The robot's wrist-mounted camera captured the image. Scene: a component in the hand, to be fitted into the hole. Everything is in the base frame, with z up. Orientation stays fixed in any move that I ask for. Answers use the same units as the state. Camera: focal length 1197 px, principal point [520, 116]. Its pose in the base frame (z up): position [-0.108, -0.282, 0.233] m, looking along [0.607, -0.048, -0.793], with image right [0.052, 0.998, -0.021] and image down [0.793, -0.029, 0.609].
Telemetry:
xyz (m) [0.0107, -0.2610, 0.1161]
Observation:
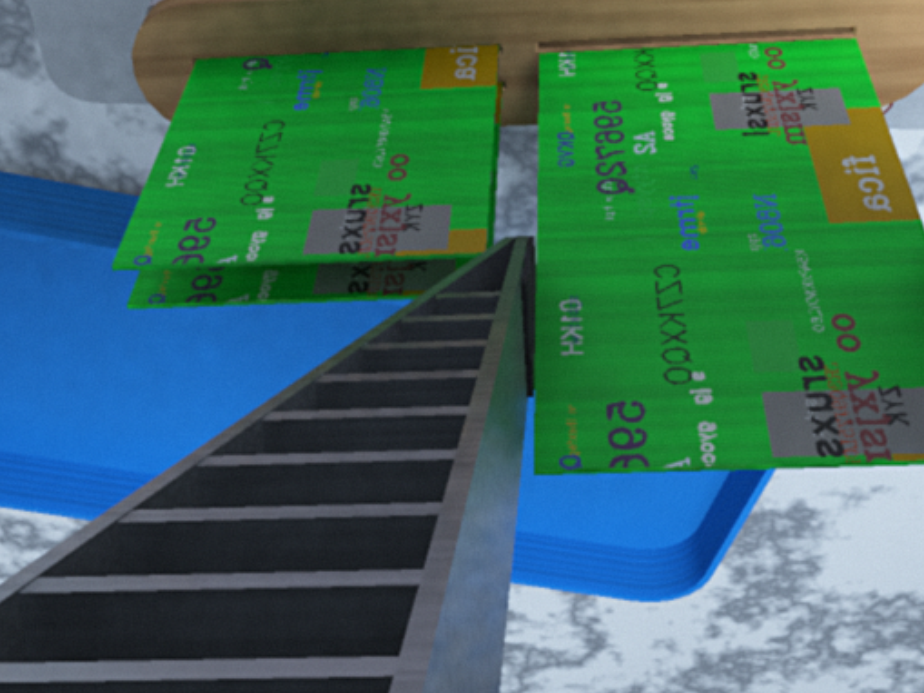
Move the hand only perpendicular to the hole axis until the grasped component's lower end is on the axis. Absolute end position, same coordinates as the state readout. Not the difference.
[0.0107, -0.2611, 0.1161]
